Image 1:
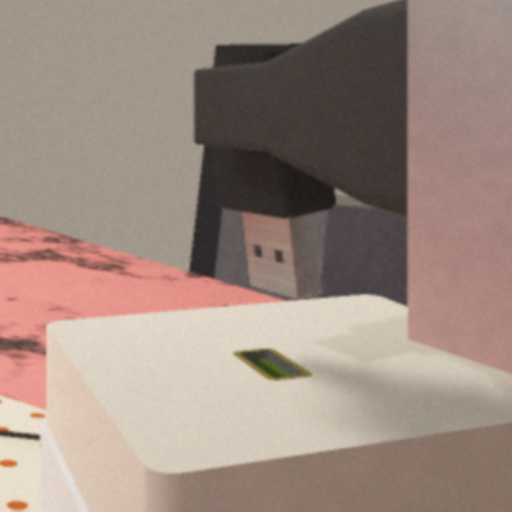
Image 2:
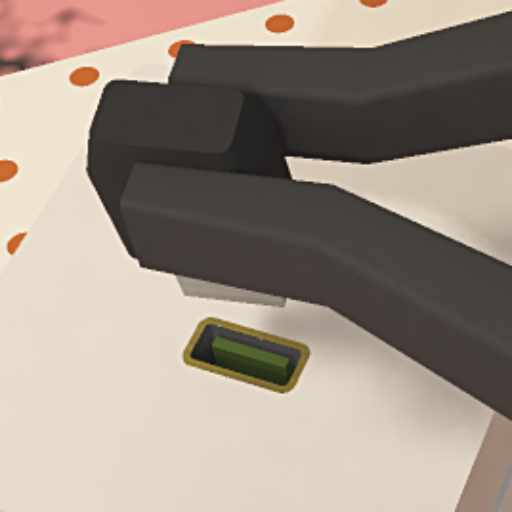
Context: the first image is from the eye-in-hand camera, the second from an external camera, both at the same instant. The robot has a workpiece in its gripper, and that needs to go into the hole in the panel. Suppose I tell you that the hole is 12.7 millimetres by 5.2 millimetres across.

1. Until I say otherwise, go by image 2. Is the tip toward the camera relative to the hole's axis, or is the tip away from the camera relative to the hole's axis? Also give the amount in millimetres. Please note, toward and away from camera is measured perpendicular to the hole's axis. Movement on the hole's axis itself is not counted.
2.0 mm away

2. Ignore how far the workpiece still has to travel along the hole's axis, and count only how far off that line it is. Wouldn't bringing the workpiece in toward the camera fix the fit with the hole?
Yes

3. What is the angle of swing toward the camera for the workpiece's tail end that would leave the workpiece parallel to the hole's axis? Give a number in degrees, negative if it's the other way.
-6

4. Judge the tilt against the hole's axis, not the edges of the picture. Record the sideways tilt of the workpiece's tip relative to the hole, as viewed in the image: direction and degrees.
Right, 4°

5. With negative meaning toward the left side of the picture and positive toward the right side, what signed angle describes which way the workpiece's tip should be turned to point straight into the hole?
-4°

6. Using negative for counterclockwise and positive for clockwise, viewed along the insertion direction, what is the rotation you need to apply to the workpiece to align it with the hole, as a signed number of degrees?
+10°

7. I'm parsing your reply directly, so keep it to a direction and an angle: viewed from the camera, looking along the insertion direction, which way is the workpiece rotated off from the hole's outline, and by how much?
counterclockwise 10°
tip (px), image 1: (285, 288)
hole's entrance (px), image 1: (270, 363)
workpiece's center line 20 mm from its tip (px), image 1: (270, 153)
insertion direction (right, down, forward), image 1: [0.00, 1.00, 0.00]
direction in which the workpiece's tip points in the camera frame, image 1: [0.11, 0.99, 0.05]
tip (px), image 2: (238, 285)
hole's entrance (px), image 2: (246, 354)
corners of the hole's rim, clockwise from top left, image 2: (207, 322), (304, 351), (286, 387), (188, 357)
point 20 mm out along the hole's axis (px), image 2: (217, 252)
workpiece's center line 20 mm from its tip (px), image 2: (199, 193)
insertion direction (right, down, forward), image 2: [0.11, 0.68, 0.73]
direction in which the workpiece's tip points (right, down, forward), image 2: [0.15, 0.58, 0.80]
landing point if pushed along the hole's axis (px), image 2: (252, 337)
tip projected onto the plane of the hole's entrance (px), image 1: (285, 361)

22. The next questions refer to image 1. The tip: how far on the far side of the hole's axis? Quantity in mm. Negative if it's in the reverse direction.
1.2
